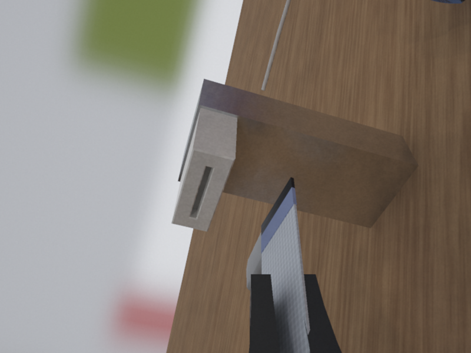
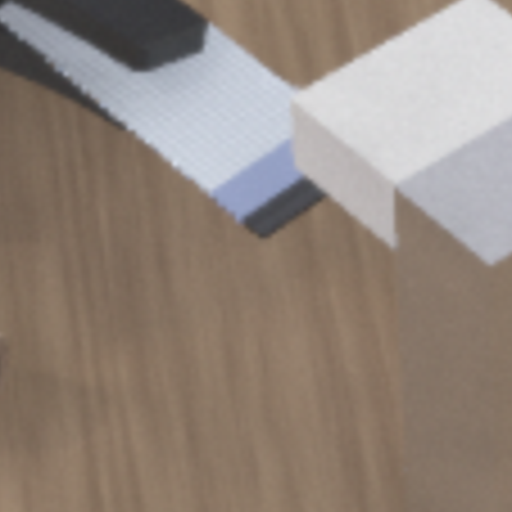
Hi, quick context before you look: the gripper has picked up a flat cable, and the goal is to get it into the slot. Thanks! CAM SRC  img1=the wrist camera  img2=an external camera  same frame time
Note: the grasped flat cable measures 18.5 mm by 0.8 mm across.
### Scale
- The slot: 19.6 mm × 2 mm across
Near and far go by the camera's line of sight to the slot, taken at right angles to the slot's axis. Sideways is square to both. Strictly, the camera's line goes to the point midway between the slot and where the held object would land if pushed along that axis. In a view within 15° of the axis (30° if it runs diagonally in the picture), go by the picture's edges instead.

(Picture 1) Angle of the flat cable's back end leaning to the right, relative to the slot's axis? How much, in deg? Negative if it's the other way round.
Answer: -1
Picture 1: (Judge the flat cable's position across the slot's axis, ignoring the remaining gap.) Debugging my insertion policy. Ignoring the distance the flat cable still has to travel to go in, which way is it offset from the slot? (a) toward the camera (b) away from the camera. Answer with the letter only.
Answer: a
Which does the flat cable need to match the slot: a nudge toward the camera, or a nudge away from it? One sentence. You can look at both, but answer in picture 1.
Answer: It needs a nudge away from the camera.
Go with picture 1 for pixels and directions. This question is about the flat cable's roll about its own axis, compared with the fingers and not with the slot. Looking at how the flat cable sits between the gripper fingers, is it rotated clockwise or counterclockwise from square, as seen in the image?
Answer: Clockwise
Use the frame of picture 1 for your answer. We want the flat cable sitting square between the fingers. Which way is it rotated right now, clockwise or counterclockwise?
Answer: Right now it's rotated clockwise, by 21°.
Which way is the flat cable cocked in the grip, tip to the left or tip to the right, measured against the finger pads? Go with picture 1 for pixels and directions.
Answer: right
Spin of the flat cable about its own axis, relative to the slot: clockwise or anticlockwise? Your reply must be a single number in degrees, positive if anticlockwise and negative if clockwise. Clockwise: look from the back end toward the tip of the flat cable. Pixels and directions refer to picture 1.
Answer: -4
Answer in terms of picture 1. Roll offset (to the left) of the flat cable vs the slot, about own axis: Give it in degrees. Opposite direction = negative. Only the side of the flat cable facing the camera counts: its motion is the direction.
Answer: -4
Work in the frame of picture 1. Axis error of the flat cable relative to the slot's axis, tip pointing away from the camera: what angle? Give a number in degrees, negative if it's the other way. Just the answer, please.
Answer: 2
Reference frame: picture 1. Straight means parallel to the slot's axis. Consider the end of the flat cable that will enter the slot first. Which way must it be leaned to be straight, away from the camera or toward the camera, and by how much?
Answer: Toward the camera, 2°
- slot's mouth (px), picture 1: [200, 194]
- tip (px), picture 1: [276, 203]
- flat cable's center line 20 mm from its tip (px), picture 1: [279, 262]
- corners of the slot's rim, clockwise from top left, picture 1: [205, 166], [213, 168], [196, 219], [189, 217]
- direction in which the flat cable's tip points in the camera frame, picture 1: [0.05, -0.61, 0.79]
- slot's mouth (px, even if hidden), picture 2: [384, 76]
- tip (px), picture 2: [320, 198]
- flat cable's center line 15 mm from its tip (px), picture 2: [241, 133]
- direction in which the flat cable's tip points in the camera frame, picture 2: [0.67, 0.53, -0.53]
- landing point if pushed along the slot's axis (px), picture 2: [343, 217]
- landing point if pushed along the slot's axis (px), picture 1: [275, 192]
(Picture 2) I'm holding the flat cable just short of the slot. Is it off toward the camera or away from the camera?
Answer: It's off away from the camera.
